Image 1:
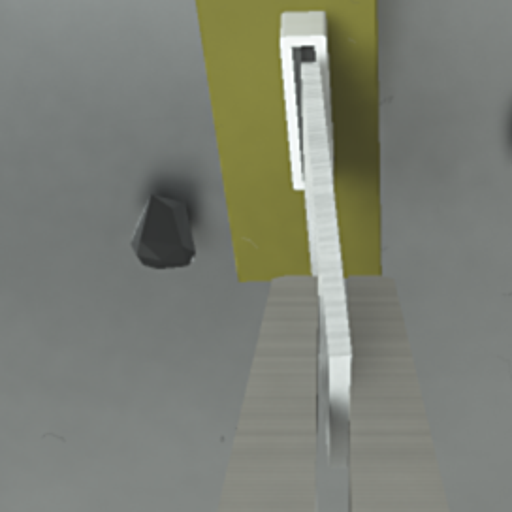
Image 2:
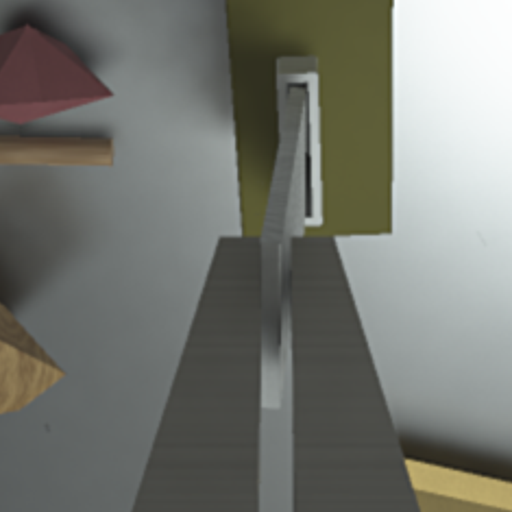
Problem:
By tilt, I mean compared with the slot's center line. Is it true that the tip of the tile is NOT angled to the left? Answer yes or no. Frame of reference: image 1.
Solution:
no
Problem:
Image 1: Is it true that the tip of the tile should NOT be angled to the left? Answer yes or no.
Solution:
yes
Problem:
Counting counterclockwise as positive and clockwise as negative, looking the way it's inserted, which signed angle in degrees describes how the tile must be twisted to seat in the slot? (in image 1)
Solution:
3°
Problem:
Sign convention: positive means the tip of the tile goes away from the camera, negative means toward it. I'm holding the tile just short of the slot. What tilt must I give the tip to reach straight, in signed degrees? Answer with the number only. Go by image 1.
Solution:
5
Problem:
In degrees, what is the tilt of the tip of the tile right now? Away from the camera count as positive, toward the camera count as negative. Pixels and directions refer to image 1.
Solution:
-5°
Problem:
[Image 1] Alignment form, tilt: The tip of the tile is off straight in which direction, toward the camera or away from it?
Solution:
The tip is off straight by 5° toward the camera.
